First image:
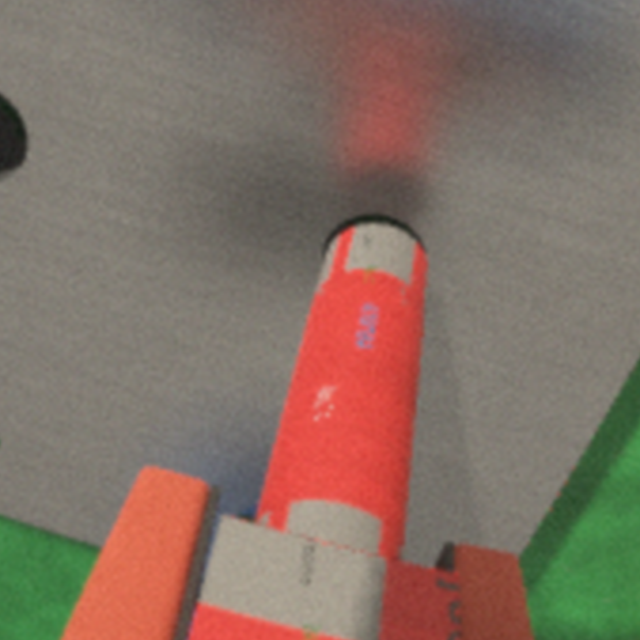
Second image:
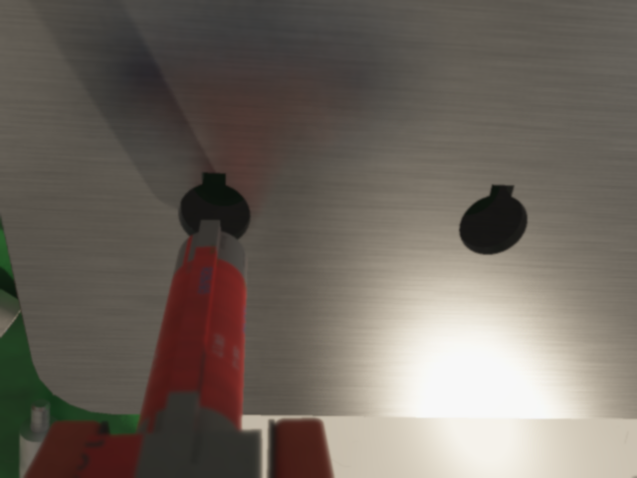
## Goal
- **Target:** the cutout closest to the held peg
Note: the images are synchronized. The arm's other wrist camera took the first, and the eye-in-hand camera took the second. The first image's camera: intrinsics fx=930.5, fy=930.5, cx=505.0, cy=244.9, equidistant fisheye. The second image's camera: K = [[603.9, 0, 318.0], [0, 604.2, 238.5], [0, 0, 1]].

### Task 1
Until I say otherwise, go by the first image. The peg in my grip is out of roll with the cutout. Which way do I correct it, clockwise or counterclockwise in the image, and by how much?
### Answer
Clockwise, by 2°.
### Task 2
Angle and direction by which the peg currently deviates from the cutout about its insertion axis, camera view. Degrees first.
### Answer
2° counterclockwise
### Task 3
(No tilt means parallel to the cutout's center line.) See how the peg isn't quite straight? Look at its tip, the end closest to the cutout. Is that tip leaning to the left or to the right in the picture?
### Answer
Right
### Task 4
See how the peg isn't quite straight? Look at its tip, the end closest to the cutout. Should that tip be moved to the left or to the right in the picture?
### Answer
Left
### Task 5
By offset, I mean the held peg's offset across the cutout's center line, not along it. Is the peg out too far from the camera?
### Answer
No
